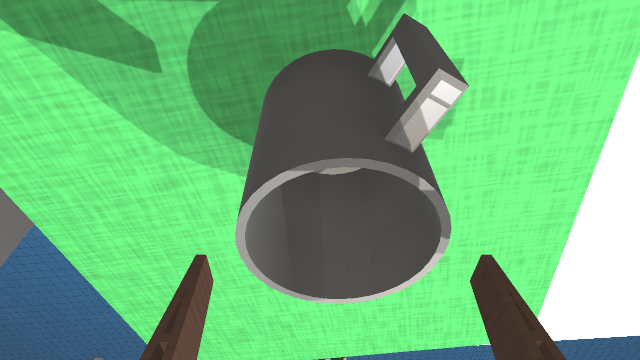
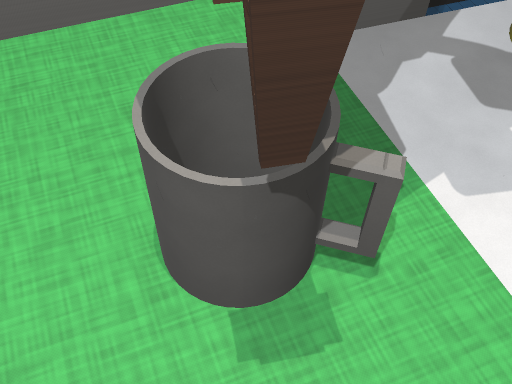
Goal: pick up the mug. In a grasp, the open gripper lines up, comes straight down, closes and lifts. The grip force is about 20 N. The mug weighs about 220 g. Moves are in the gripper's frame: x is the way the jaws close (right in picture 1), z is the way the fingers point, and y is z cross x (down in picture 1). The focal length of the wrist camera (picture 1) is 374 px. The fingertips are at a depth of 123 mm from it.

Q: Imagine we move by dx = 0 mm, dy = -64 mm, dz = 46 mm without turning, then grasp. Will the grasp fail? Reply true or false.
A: true
